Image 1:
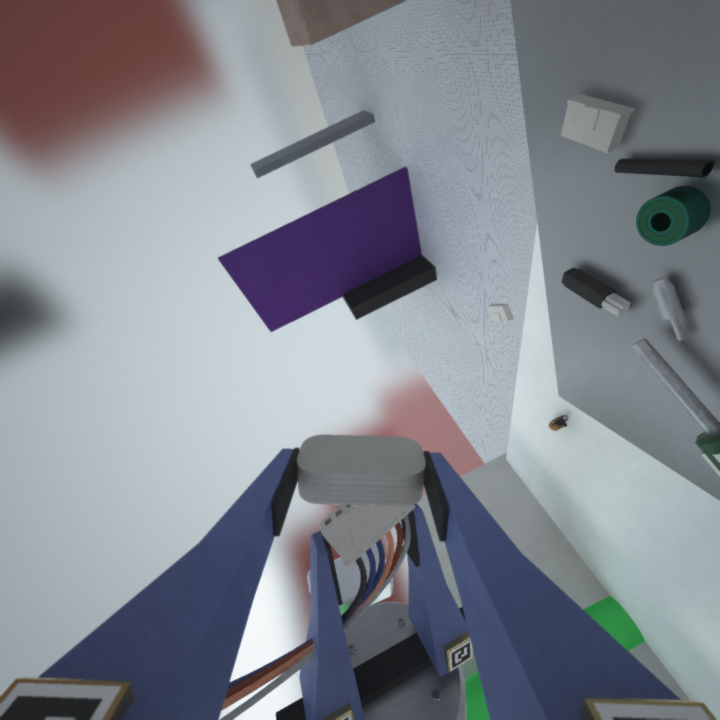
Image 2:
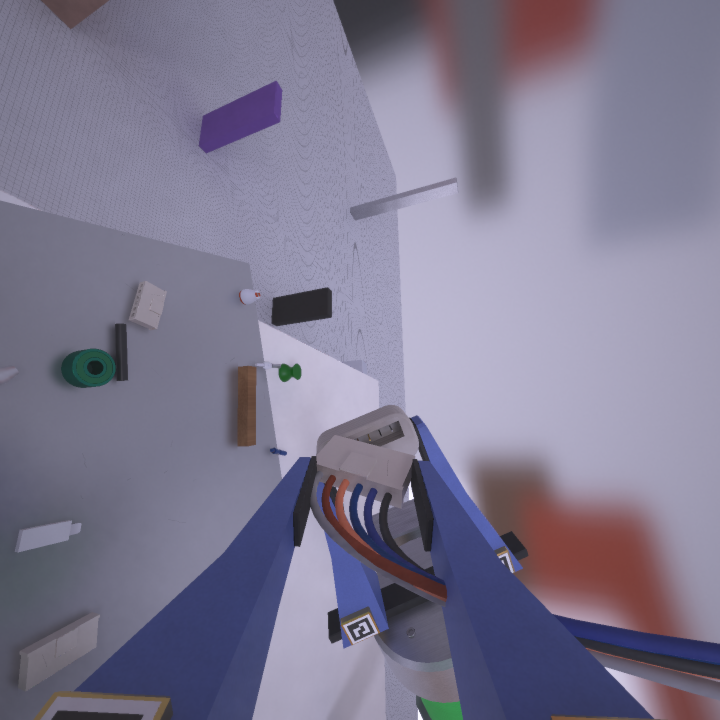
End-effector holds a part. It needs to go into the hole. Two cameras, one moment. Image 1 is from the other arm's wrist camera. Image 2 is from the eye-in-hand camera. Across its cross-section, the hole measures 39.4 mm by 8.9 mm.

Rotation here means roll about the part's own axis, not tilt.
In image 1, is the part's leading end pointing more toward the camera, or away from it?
toward
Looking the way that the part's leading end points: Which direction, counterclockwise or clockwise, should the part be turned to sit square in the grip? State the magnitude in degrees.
2 degrees clockwise
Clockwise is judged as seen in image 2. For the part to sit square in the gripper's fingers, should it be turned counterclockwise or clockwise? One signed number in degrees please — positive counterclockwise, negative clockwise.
-2
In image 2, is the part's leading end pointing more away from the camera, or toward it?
away
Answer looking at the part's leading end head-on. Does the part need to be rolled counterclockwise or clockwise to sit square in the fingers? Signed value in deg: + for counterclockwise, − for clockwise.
2
